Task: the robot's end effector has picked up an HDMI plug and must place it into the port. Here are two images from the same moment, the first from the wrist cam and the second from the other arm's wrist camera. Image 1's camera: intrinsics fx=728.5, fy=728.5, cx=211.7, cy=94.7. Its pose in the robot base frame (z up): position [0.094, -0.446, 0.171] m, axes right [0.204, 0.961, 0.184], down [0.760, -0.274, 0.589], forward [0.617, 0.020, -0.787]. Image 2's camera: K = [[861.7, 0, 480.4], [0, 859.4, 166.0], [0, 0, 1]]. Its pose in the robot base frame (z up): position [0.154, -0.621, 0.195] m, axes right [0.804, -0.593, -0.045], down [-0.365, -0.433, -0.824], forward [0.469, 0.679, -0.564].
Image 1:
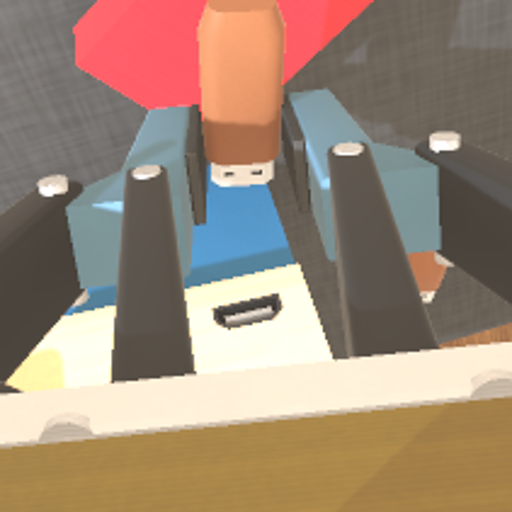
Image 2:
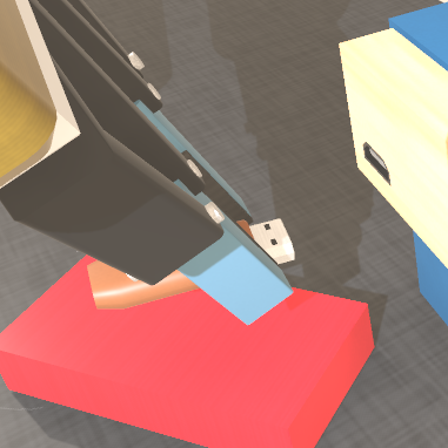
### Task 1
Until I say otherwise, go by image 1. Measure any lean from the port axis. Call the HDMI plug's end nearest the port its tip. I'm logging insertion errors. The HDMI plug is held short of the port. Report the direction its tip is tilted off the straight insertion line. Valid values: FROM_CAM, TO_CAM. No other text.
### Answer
FROM_CAM
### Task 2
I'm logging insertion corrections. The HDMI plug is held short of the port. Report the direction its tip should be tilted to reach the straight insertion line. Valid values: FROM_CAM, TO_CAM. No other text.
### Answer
TO_CAM
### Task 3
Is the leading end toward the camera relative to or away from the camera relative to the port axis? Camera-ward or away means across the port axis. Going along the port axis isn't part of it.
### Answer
away
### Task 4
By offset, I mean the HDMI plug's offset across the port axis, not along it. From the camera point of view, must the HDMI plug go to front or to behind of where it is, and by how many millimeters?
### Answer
To front, 17.2 mm
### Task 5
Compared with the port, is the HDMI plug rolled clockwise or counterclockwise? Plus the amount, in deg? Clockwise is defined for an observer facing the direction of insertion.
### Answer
clockwise, 8.1 degrees
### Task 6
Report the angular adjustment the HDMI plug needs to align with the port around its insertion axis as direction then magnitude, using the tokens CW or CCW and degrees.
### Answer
CCW 8.1
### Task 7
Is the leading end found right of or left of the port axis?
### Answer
right
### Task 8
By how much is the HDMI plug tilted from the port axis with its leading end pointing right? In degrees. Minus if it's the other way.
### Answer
-4.6
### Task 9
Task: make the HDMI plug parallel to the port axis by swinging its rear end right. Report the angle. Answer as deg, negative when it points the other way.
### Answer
-4.6
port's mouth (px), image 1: (248, 312)
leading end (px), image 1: (242, 178)
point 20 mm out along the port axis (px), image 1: (240, 256)
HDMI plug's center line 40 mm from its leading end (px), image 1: (241, 40)
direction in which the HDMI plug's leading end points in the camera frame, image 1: [0.03, 0.75, 0.66]
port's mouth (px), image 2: (376, 161)
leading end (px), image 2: (286, 236)
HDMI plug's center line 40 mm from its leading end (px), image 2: (130, 277)
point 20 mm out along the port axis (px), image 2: (305, 186)
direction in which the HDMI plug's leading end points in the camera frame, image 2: [0.89, -0.22, 0.39]
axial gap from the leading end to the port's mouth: 26.4 mm
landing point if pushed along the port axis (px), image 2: (375, 202)
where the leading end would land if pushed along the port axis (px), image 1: (251, 253)
